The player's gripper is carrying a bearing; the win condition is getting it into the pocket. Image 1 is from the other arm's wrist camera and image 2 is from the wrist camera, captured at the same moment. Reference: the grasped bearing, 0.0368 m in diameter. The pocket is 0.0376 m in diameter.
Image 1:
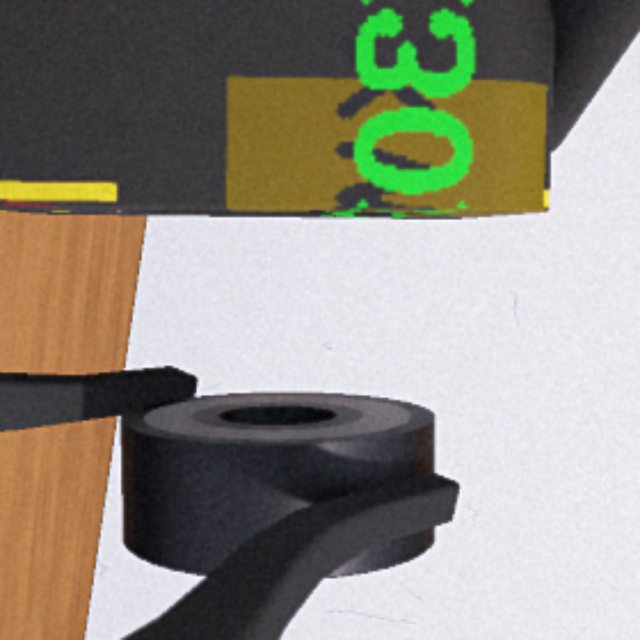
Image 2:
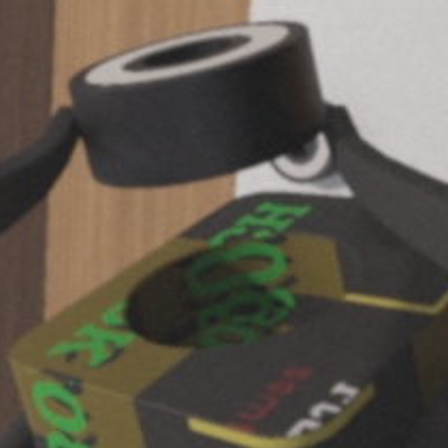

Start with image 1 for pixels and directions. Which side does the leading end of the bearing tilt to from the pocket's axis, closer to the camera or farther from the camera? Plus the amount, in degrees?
1.6° closer

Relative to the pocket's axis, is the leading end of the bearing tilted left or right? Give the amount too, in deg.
1.4° left

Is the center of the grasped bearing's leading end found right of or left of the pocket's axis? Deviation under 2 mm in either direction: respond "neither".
neither
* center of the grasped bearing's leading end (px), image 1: (277, 415)
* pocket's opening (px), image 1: (282, 213)
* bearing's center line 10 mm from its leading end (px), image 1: (278, 498)
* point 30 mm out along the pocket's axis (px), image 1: (278, 469)
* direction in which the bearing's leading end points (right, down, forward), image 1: [-0.01, -1.00, -0.10]
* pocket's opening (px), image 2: (239, 283)
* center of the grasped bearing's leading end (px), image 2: (208, 144)
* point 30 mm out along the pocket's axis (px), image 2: (197, 104)
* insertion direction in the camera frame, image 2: [0.23, 0.95, 0.23]
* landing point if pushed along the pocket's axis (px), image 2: (241, 283)
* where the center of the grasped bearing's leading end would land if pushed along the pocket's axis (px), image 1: (280, 213)
